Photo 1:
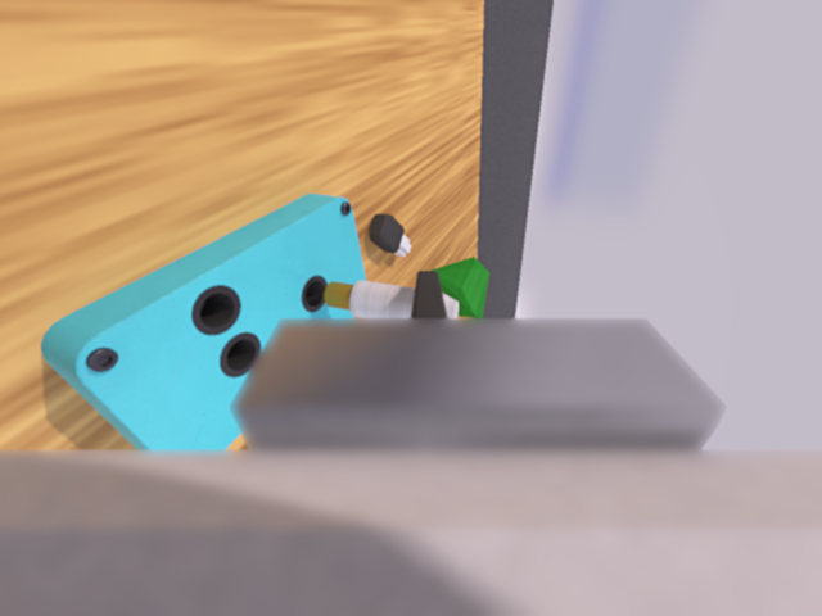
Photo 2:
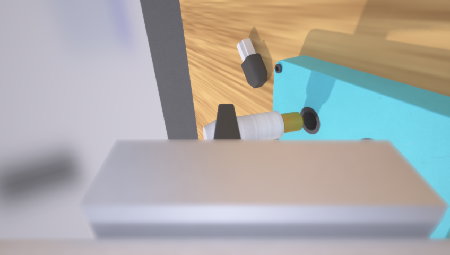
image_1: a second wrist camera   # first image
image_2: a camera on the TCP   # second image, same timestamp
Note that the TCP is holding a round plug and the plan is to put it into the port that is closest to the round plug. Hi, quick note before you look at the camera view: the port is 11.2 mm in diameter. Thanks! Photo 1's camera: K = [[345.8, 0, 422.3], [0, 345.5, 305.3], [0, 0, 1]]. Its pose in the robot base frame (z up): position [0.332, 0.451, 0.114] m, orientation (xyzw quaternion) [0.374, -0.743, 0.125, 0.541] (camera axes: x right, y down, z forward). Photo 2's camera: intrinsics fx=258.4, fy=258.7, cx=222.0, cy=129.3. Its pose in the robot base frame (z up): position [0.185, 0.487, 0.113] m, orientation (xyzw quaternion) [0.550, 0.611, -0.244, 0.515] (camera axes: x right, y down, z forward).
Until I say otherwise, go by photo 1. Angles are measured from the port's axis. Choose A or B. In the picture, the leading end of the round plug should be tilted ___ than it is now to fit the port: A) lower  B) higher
B
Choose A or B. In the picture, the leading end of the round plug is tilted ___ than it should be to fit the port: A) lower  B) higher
A
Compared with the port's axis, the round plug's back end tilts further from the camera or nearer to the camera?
Further
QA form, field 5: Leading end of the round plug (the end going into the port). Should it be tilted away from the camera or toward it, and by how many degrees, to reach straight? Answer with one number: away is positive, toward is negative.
9°
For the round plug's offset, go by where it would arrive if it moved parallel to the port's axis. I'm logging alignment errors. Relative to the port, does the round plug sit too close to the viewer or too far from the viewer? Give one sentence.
It sits too far from the viewer.
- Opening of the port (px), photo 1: (315, 293)
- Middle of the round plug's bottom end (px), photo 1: (327, 293)
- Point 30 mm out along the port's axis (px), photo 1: (376, 310)
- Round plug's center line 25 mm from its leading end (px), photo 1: (383, 302)
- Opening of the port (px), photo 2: (309, 120)
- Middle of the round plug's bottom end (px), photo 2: (300, 120)
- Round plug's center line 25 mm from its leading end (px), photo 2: (258, 127)
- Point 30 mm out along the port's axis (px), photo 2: (264, 135)
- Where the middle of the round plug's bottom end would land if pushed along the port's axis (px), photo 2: (306, 118)
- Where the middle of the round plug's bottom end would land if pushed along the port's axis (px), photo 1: (319, 291)
